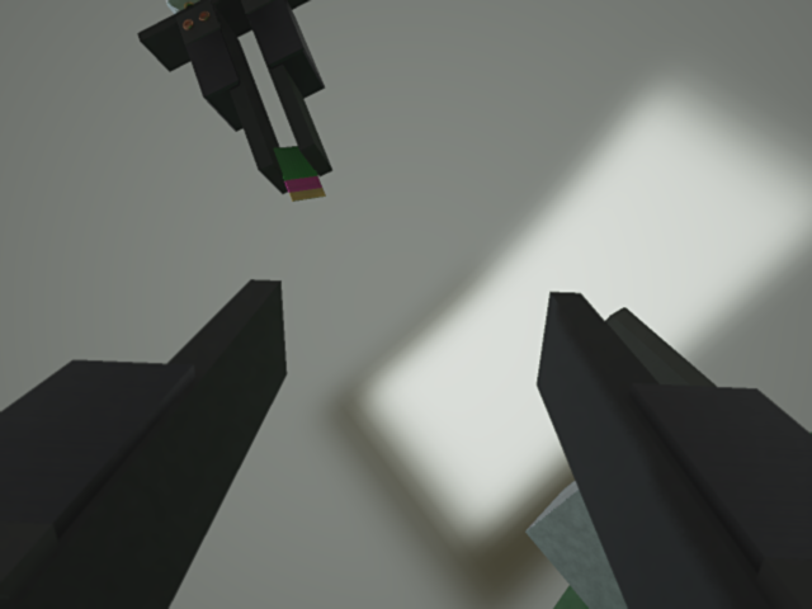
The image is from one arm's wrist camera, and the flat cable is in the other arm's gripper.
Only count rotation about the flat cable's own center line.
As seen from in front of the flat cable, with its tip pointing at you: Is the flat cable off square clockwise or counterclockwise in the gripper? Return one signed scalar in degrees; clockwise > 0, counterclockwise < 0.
31.1
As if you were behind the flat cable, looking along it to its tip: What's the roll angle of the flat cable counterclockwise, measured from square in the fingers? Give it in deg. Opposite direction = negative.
31.1
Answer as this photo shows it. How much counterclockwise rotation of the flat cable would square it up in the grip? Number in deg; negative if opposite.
31.1
